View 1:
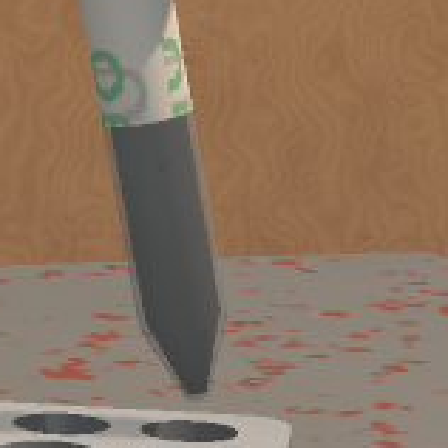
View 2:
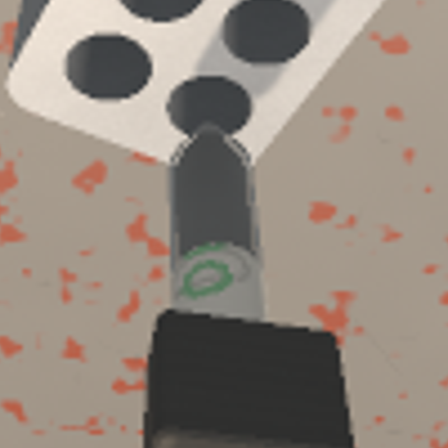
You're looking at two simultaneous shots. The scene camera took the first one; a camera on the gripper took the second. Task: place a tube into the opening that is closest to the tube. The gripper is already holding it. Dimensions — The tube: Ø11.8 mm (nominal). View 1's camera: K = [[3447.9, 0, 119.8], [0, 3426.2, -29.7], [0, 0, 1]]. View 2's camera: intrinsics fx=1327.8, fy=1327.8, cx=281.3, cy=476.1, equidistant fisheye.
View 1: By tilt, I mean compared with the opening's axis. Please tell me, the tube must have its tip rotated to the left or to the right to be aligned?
To the left.
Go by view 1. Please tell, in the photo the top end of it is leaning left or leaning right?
left
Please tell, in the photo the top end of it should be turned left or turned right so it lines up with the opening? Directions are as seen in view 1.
right
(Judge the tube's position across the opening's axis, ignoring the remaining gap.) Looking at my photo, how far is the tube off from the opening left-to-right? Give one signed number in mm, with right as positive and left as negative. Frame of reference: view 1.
+0.9 mm
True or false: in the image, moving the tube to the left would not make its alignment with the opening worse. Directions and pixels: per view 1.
True
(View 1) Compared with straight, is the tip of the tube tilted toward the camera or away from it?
The tip is tilted 4° away from the camera.
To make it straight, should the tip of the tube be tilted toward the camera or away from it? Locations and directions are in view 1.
The tip should be tilted 4° toward the camera.
